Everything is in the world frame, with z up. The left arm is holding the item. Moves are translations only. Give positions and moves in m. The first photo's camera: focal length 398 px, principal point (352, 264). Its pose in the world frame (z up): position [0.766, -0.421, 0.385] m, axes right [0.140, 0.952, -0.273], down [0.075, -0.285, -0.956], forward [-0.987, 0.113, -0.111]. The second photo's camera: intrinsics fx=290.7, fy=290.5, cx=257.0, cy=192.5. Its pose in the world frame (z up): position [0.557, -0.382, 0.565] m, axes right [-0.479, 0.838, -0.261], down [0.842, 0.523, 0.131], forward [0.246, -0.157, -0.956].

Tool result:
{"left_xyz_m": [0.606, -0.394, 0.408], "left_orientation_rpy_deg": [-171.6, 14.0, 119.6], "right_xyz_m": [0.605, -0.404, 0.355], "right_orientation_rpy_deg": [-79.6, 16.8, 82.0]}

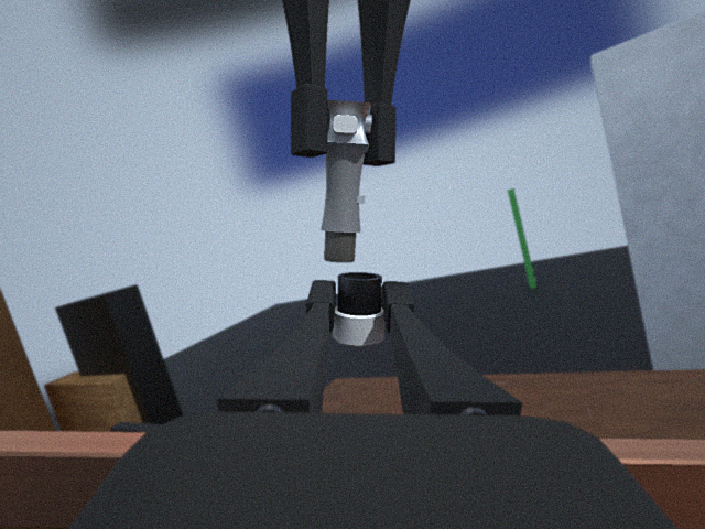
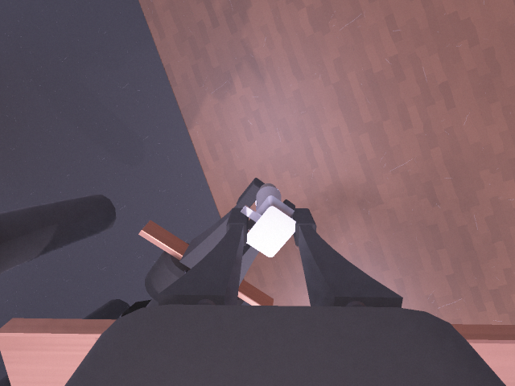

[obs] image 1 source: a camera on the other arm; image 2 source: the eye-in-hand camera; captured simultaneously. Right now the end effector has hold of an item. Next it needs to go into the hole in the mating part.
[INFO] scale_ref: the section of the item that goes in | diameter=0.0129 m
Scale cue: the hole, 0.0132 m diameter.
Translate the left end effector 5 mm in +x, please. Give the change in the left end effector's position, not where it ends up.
[0.005, 0.000, 0.000]
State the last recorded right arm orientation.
[-79.6, 16.8, 82.0]
